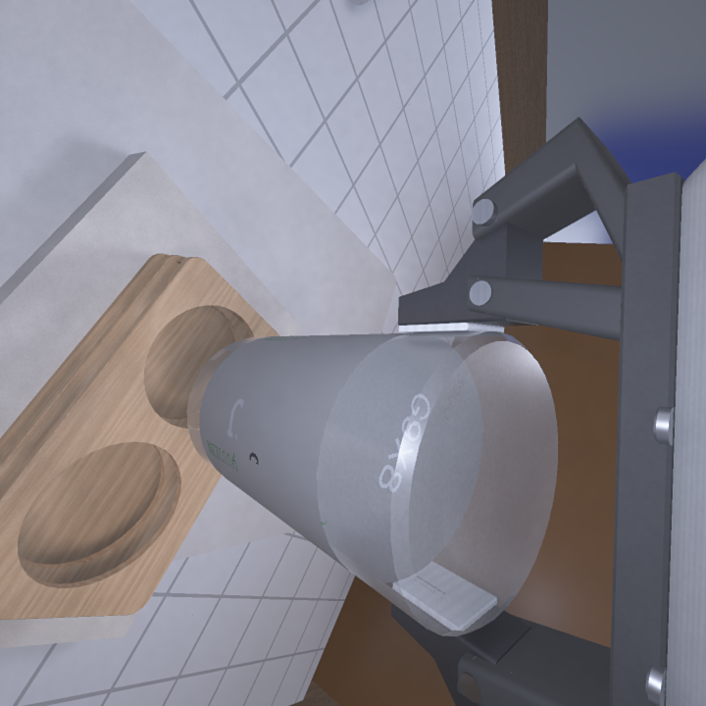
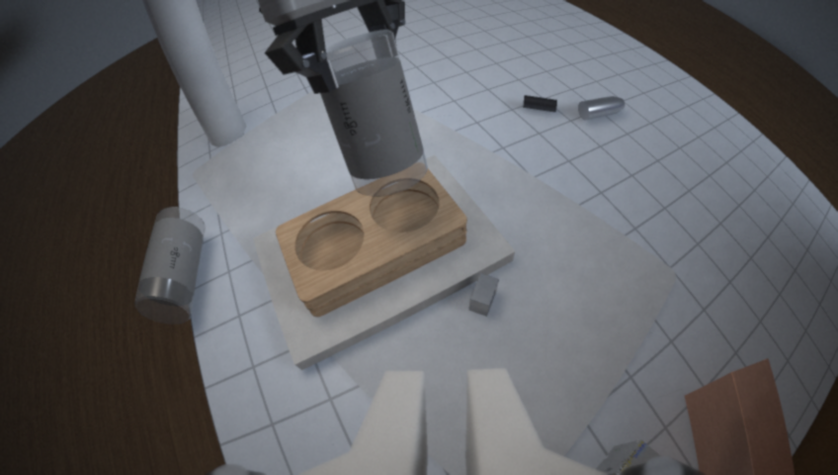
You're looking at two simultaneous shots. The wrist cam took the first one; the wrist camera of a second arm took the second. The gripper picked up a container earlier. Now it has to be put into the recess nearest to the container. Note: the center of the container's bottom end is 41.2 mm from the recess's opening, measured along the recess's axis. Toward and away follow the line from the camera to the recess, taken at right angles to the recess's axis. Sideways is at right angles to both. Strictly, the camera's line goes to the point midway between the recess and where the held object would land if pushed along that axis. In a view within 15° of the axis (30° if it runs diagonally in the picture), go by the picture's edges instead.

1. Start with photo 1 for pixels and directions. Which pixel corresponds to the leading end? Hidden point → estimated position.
(259, 406)

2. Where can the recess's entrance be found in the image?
(208, 367)

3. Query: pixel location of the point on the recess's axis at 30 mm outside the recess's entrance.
(248, 382)

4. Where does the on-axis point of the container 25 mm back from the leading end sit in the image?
(288, 415)

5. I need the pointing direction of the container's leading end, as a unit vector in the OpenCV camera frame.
[-0.64, -0.02, 0.77]

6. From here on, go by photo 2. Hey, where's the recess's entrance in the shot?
(404, 203)

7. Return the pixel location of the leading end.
(391, 176)

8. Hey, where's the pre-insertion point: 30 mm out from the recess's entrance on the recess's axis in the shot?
(400, 180)

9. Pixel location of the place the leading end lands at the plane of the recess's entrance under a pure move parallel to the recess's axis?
(397, 209)

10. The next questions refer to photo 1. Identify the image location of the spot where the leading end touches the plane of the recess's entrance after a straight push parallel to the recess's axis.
(203, 383)

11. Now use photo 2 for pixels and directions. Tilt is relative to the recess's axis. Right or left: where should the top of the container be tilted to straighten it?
right

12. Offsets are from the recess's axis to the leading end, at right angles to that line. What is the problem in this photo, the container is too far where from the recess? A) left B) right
A

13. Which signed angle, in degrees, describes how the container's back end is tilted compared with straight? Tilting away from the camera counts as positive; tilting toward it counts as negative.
+18°

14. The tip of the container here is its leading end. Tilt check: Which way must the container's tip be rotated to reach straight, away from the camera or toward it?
The tip must be rotated 18° away from the camera.

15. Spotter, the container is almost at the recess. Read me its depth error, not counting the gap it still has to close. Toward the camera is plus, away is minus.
+5 mm

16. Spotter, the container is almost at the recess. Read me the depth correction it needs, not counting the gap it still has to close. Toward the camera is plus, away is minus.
-5 mm

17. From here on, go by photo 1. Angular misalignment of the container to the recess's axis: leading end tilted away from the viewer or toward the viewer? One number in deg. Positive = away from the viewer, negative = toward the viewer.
19

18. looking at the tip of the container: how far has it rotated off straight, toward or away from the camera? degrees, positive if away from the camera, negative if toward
+19°
